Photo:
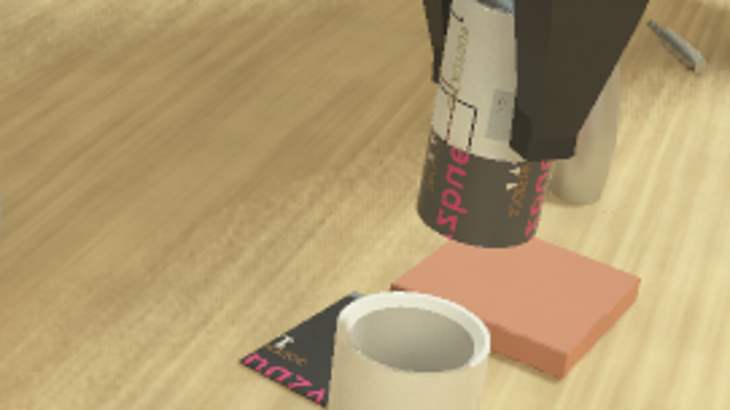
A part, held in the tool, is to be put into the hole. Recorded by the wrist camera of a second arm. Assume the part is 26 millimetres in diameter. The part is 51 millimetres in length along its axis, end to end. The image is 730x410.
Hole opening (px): (414, 332)
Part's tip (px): (476, 218)
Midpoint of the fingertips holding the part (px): (499, 117)
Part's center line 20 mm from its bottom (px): (494, 132)
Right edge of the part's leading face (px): (536, 230)
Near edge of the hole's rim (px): (408, 365)
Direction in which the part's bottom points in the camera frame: [-0.09, 0.80, 0.59]
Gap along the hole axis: 28.8 mm
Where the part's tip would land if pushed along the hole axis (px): (457, 333)
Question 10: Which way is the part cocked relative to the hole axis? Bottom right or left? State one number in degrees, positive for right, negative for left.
-2
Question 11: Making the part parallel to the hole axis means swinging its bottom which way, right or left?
Right
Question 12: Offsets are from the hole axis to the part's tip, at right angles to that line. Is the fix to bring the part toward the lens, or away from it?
Toward the lens, 2.3 mm.
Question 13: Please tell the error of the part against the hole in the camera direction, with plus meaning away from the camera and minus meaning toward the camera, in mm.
+2.3 mm
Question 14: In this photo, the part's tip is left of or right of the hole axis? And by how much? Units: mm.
9.5 mm right
